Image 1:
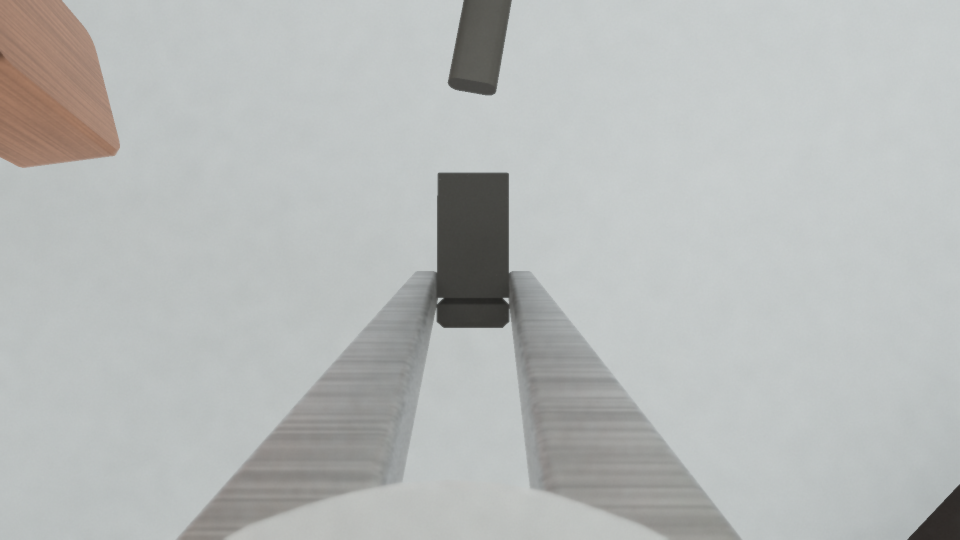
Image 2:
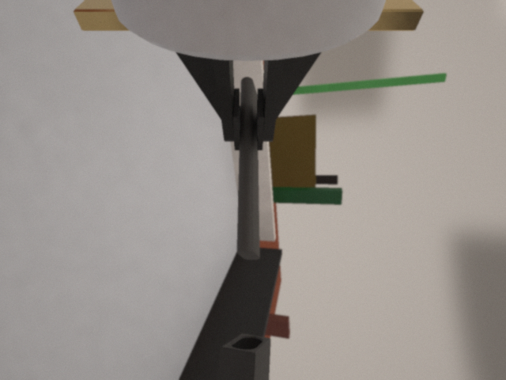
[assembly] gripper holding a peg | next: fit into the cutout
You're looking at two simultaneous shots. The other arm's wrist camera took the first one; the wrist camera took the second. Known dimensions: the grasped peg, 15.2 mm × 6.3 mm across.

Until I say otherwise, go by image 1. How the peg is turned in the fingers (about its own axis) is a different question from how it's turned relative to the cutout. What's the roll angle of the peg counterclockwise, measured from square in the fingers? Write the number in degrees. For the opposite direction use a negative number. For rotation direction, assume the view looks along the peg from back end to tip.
-15

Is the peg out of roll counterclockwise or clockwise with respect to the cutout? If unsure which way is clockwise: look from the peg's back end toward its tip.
Counterclockwise

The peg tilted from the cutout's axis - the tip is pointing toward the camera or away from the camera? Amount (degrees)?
Toward, 7°

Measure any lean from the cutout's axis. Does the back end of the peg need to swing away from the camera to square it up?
No

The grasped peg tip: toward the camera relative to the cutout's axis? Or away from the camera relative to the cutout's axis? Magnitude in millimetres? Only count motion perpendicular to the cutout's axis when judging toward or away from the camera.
Away, 2 mm

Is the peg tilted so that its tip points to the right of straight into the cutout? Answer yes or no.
no

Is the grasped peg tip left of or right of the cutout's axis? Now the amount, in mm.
Left, 1 mm
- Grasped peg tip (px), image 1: (472, 86)
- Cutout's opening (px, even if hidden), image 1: (473, 177)
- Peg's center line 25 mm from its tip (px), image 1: (484, 16)
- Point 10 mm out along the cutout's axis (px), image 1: (473, 145)
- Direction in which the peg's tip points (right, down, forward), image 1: [-0.16, 0.97, -0.18]
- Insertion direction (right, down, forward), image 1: [0.00, 1.00, -0.05]
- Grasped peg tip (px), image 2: (248, 255)
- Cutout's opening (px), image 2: (247, 342)
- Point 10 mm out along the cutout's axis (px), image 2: (249, 310)
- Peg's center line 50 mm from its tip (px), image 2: (249, 146)
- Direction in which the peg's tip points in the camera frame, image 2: [0.00, 0.90, -0.44]
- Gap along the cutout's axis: 29 mm
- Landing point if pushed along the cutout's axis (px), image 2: (242, 341)
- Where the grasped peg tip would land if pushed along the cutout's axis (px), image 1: (471, 179)
